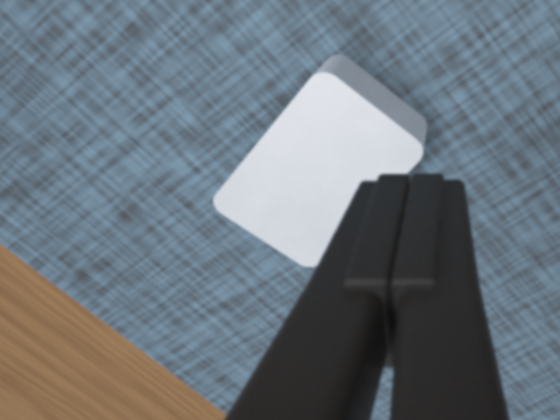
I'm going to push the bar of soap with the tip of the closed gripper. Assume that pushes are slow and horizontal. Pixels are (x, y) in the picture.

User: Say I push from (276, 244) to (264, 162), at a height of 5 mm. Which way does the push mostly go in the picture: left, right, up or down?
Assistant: up

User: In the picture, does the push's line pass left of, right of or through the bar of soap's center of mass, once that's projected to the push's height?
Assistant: Left of it

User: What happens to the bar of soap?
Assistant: It slides, and turns clockwise by about 25° (seen from above).
